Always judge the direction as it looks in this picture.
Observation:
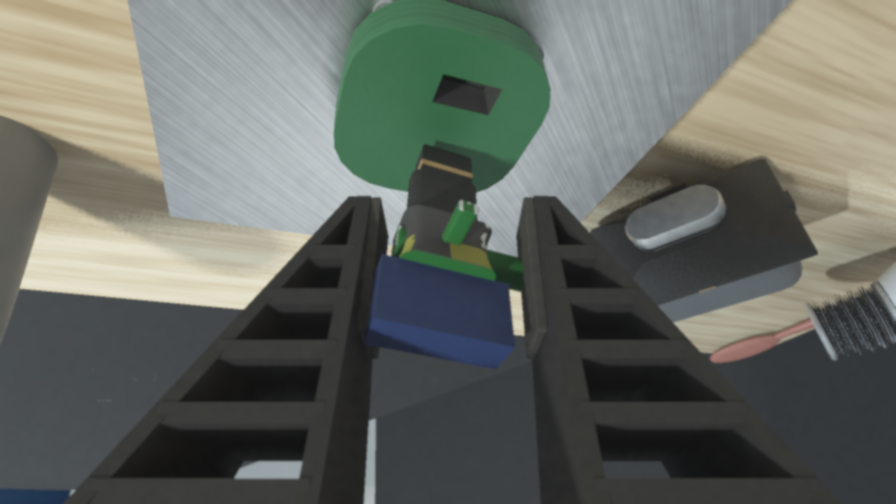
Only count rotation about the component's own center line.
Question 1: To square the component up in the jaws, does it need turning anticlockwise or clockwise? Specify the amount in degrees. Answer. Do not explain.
anticlockwise, 20°
